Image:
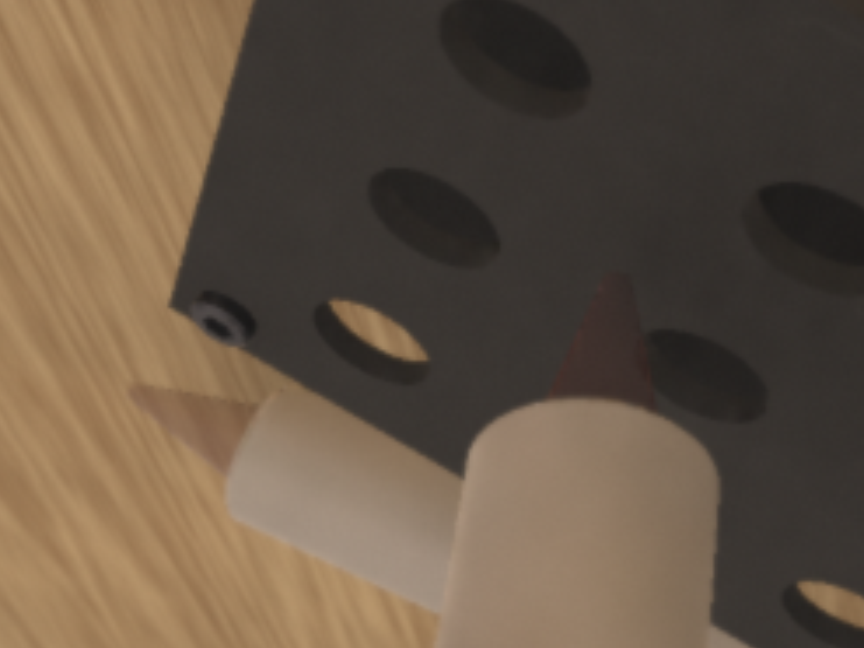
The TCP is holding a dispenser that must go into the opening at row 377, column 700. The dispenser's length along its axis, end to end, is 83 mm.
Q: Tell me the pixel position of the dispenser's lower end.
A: [617, 279]

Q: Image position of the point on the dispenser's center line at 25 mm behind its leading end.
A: [581, 572]

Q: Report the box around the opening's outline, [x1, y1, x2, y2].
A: [633, 329, 769, 423]

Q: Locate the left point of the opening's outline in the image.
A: [635, 342]

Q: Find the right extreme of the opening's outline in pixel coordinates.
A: [766, 411]

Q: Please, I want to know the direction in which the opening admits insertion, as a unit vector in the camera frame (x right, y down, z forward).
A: [0.42, -0.75, 0.52]

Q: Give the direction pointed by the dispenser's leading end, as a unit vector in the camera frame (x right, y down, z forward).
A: [0.10, -0.74, 0.67]

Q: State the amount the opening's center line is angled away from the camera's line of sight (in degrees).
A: 60.1 degrees

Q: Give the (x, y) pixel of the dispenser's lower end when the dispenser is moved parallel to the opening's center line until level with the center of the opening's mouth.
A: [630, 255]

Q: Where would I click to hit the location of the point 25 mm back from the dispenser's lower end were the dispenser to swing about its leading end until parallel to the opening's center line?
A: [460, 567]

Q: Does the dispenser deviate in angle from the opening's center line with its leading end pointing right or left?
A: Left

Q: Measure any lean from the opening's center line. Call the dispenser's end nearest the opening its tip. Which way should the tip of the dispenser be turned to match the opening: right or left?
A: Right

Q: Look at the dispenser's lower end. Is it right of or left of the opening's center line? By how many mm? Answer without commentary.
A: Left, 9 mm

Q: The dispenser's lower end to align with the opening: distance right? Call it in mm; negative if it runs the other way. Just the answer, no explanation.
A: 9

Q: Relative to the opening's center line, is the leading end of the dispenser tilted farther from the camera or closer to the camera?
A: Farther

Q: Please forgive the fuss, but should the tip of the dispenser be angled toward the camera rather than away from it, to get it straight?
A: Yes

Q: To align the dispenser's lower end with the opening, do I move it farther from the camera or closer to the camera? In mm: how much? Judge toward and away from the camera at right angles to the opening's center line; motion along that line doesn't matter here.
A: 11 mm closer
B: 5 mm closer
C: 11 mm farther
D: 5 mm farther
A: C

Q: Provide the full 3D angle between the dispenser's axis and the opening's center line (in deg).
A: 20.2 degrees
